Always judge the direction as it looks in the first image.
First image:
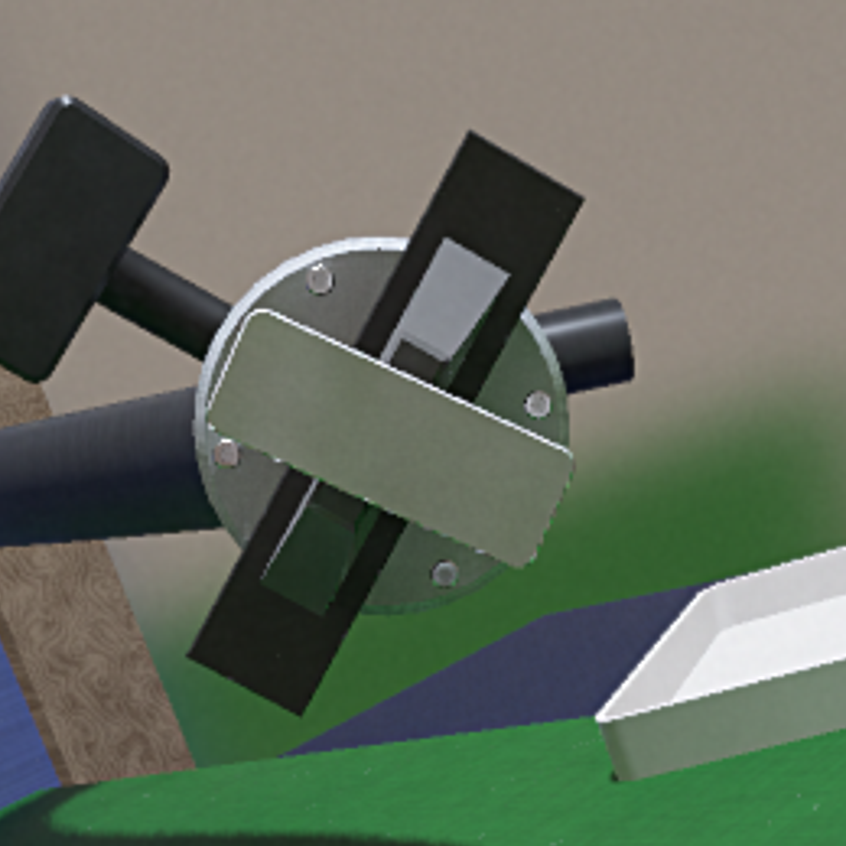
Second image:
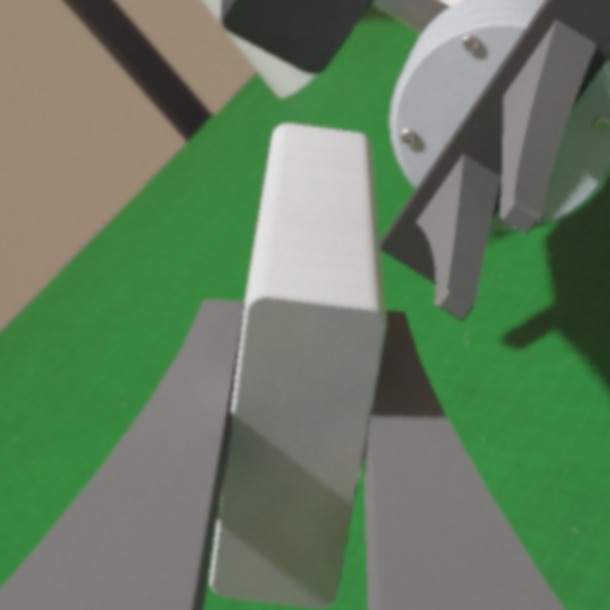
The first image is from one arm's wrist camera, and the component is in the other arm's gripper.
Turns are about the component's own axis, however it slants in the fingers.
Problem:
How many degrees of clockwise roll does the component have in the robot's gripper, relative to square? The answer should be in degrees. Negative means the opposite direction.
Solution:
-4.5

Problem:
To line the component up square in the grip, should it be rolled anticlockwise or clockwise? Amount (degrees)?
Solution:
4.5° clockwise
